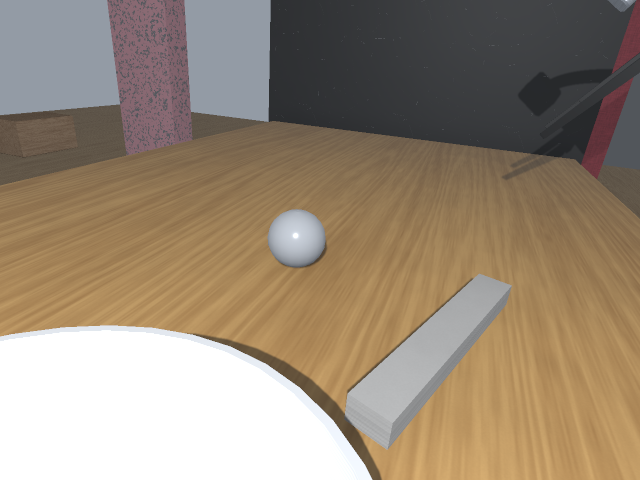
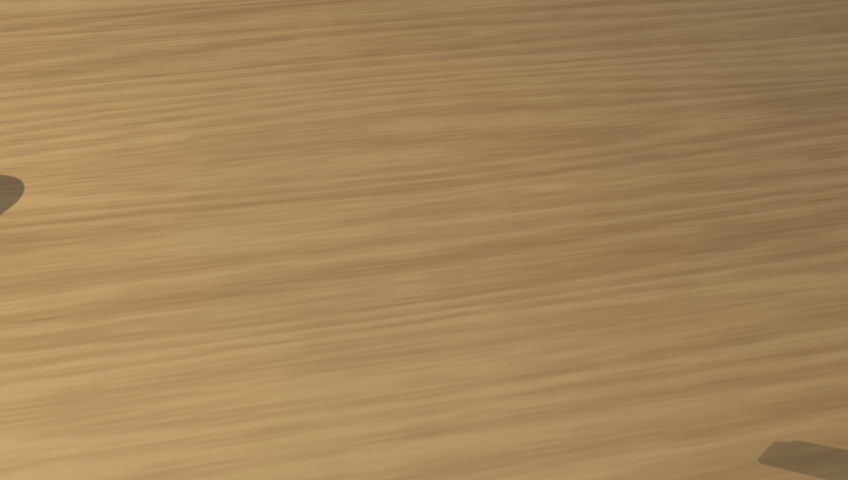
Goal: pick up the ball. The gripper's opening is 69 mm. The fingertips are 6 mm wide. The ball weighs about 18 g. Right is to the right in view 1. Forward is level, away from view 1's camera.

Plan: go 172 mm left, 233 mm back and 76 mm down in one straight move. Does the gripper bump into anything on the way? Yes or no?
Yes
